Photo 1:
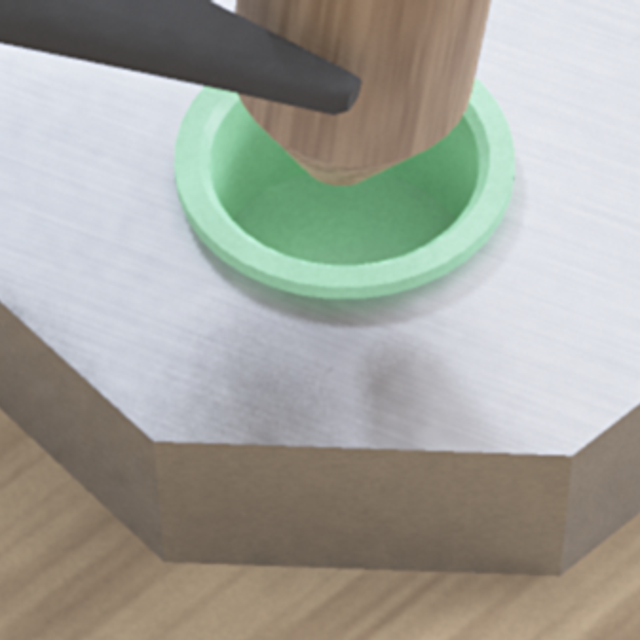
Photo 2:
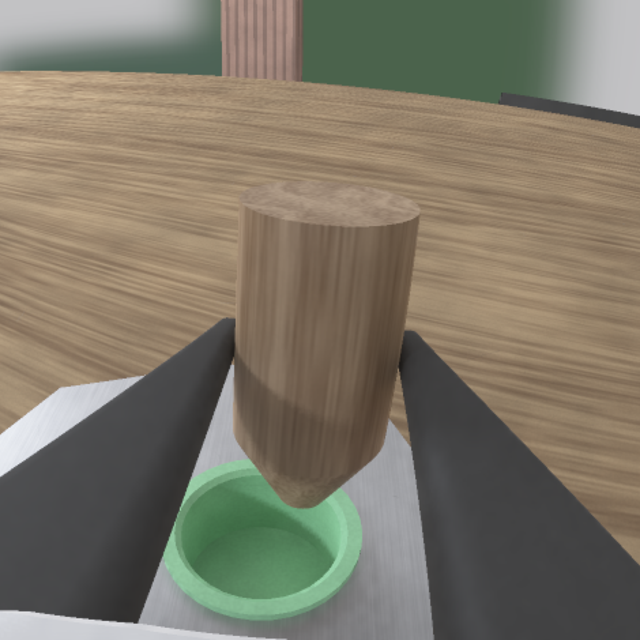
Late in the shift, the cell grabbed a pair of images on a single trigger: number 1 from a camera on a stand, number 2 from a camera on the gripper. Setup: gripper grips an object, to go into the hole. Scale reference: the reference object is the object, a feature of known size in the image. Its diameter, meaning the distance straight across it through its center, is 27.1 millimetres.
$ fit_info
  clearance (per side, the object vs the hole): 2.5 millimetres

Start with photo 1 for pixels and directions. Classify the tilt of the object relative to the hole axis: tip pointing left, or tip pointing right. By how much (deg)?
left, 5.6°

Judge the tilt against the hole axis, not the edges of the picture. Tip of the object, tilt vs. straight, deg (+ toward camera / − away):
-4.5°

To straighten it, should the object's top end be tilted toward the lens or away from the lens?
Away from the lens, 4.5 degrees.

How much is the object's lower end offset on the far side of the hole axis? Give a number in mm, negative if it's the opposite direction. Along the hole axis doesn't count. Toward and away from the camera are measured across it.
-7.9

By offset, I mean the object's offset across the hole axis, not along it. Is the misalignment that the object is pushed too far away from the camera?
No
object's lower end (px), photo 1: (338, 154)
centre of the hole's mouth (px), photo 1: (344, 154)
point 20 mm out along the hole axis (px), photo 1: (344, 37)
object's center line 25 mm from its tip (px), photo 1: (360, 15)
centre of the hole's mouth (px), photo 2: (261, 528)
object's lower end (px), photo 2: (301, 492)
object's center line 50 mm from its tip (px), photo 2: (326, 245)
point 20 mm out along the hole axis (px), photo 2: (262, 463)
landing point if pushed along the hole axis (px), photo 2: (299, 520)
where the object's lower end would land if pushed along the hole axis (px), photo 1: (338, 205)
